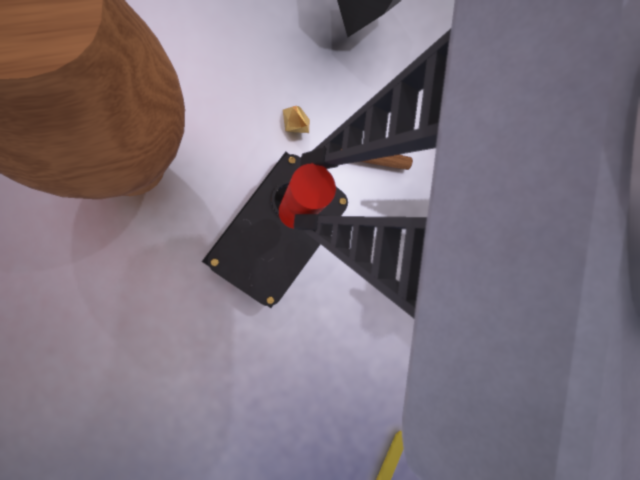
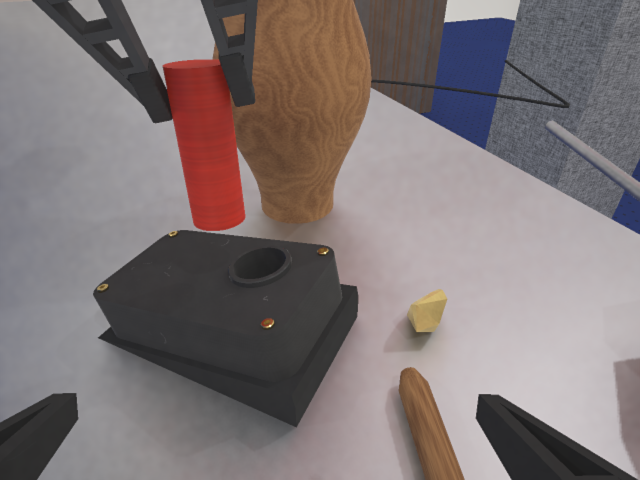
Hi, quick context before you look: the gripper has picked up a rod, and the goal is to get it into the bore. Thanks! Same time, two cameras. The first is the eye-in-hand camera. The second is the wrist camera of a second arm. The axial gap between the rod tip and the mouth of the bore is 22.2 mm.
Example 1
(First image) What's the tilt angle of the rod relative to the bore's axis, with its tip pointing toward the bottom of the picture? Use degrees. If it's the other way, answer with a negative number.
+8

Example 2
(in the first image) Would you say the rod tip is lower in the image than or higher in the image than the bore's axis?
Lower

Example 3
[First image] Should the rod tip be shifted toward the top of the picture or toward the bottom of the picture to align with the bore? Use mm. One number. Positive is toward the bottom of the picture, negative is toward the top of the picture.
-9.3

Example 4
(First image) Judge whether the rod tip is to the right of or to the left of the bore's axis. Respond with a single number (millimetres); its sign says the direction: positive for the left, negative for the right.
+0.4
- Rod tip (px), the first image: [295, 212]
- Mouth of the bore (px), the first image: [291, 199]
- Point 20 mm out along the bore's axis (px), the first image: [295, 196]
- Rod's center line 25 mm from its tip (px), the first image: [302, 202]
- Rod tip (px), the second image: [219, 218]
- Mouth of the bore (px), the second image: [259, 262]
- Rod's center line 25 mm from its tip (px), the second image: [208, 152]
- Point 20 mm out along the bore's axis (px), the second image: [246, 218]
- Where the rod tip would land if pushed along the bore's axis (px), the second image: [236, 268]
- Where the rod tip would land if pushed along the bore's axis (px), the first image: [290, 214]
